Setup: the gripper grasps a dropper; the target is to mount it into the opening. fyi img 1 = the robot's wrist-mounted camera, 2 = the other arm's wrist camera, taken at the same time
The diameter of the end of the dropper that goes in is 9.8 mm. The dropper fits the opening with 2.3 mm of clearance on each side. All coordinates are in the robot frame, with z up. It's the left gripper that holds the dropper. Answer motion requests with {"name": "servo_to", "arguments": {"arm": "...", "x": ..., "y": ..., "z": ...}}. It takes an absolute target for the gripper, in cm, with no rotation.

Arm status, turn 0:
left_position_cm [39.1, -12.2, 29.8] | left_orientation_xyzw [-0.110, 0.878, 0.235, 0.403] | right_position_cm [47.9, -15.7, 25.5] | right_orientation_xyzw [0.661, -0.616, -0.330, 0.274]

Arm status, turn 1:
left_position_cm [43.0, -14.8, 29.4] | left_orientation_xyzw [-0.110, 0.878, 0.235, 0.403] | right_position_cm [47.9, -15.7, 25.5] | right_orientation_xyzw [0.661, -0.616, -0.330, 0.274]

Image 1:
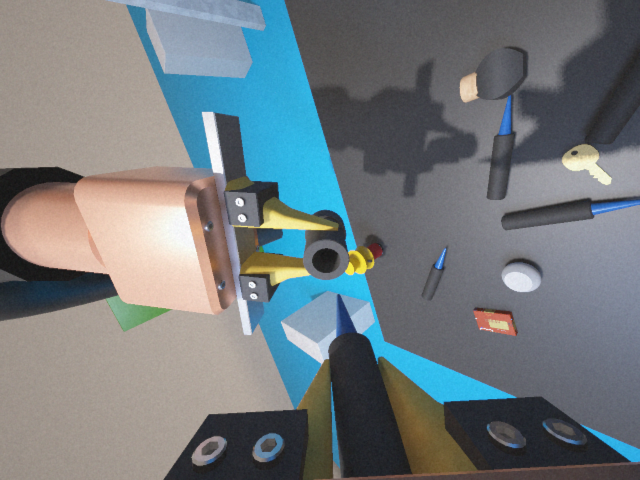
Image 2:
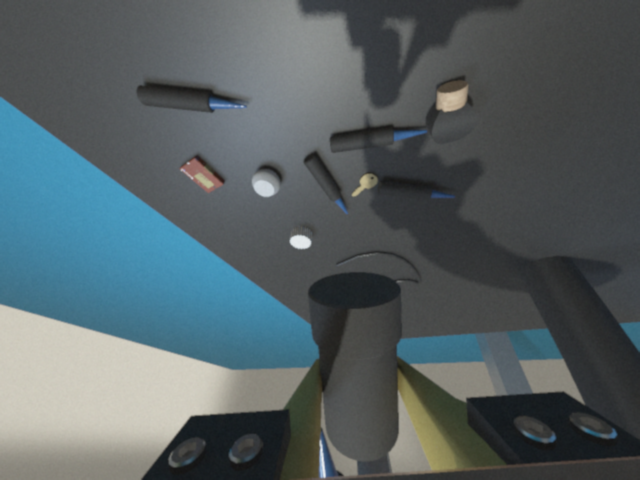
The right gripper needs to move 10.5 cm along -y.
{"name": "servo_to", "arguments": {"arm": "right", "x": 47.9, "y": -26.2, "z": 25.5}}
